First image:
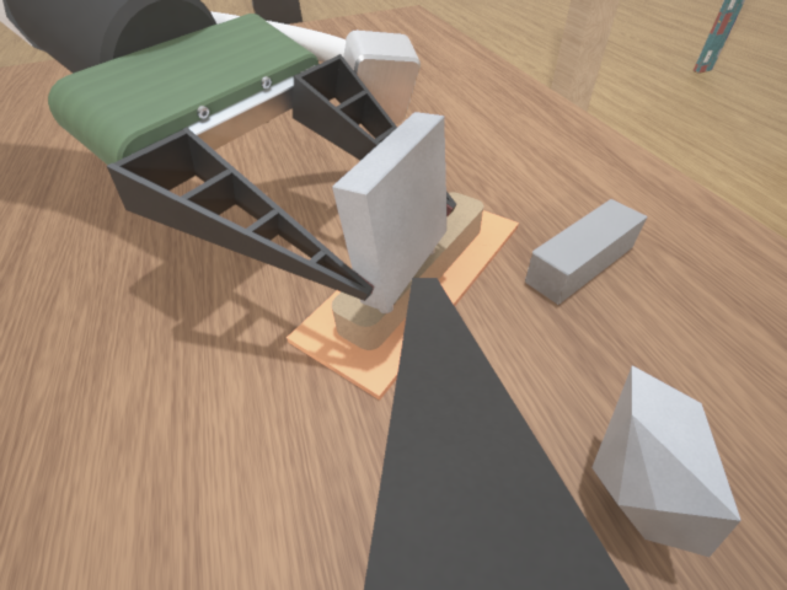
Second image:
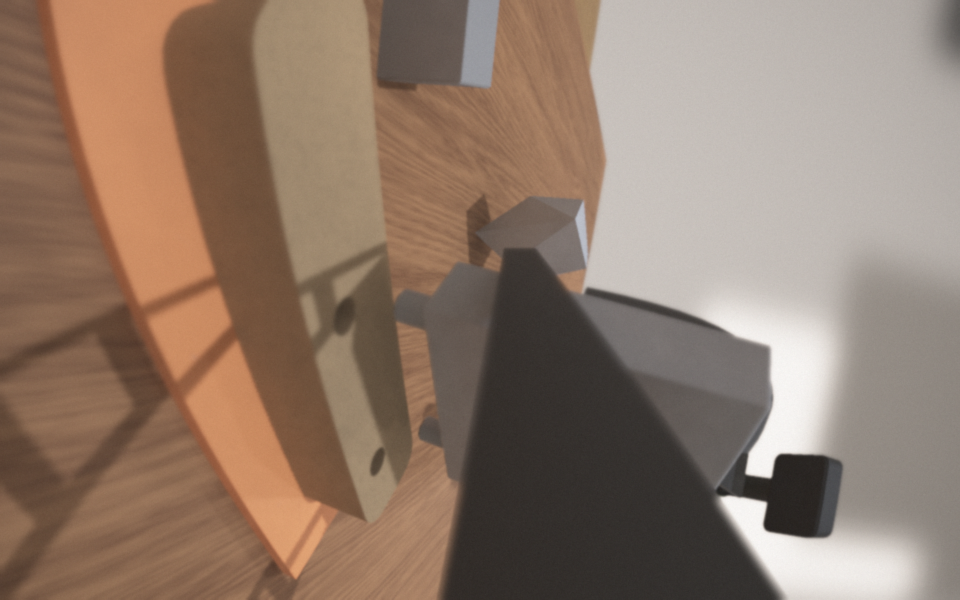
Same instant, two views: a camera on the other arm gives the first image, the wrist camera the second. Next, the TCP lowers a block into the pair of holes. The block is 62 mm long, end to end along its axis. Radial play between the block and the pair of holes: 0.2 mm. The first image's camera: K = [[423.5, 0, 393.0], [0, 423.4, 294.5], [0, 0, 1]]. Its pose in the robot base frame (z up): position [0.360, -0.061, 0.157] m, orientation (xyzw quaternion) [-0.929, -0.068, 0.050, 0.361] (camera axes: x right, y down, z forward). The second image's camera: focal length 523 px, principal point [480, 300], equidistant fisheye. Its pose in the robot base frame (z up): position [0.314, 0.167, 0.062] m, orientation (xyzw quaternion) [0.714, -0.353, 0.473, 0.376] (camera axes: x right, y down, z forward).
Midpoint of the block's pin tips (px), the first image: [408, 278]
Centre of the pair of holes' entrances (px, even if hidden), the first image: [390, 266]
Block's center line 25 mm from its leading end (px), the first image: [403, 234]
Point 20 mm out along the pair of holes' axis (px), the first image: [388, 232]
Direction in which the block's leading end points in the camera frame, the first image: [0.11, 0.69, 0.71]
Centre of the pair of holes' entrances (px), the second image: [362, 399]
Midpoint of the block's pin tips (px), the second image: [413, 374]
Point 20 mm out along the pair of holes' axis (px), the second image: [464, 430]
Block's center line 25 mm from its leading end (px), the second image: [528, 413]
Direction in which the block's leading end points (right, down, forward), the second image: [-0.92, -0.26, 0.31]
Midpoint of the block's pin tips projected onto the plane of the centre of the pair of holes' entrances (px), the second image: [398, 370]
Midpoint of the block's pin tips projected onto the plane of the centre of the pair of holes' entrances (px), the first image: [408, 284]
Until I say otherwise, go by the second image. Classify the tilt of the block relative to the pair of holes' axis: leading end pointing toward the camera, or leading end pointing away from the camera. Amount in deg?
2° away
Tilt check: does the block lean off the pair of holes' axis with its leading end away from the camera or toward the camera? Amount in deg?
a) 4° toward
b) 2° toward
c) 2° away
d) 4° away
c
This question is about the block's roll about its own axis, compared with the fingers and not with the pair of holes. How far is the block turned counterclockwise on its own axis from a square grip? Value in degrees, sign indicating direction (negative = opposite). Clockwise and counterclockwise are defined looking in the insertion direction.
+6
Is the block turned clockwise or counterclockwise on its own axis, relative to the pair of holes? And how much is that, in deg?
6° counterclockwise
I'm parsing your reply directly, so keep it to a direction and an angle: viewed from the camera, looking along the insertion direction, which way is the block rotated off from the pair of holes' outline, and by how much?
counterclockwise 6°
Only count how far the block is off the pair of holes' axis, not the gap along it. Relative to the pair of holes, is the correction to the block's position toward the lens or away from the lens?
Toward the lens
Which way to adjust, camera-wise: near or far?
Near.
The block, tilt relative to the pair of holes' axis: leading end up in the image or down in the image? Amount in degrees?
4° up
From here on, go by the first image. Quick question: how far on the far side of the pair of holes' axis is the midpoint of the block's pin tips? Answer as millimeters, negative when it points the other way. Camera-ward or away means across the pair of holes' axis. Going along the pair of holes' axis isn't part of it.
-12.3
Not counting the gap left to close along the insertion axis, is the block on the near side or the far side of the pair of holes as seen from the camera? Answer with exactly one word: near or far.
near
